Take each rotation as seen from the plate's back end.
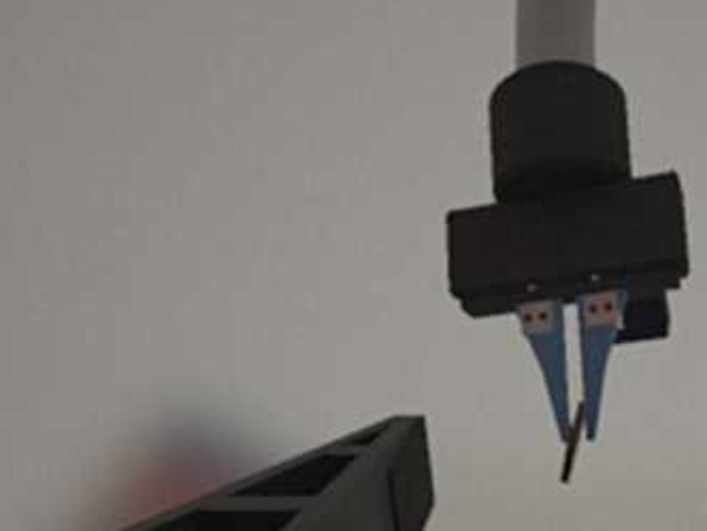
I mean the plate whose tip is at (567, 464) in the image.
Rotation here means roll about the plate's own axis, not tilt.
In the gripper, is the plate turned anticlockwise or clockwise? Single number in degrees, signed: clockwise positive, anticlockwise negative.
-21.2
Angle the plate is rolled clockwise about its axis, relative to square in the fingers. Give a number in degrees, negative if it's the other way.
-21.2
